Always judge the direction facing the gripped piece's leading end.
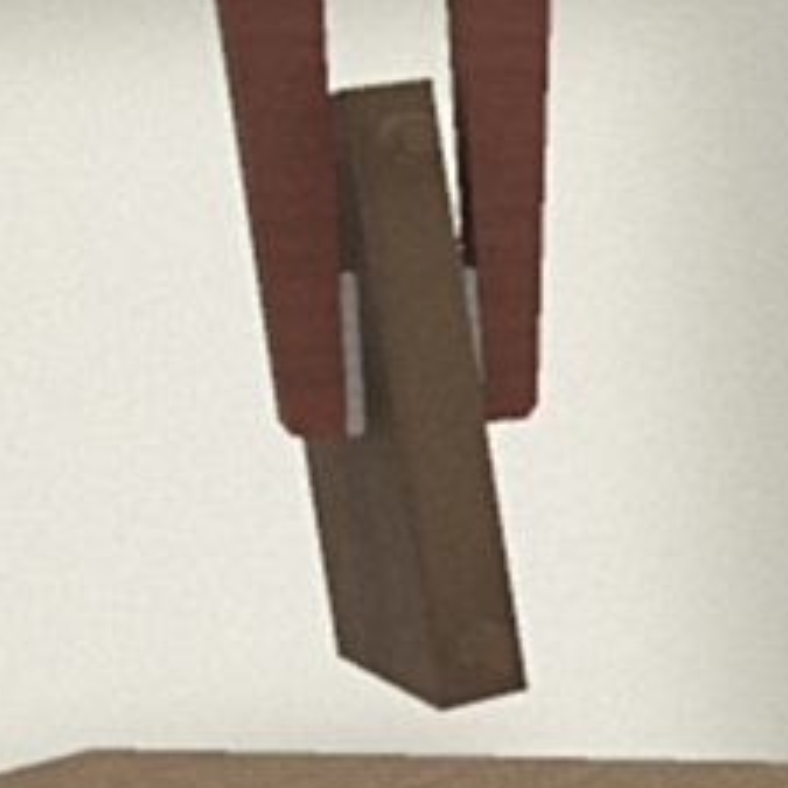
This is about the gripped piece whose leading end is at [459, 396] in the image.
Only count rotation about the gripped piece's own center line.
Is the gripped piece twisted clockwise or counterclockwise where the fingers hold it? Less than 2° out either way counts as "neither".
counterclockwise

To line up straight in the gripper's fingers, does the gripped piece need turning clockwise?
yes

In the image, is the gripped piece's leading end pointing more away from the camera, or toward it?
toward
